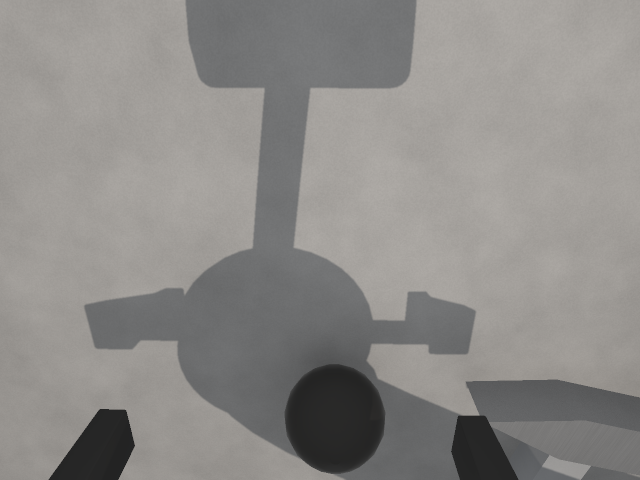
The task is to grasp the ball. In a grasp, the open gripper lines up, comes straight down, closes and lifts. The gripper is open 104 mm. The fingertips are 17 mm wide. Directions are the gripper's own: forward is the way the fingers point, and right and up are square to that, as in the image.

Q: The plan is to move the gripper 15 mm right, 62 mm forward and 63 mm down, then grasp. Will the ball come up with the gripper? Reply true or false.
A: true
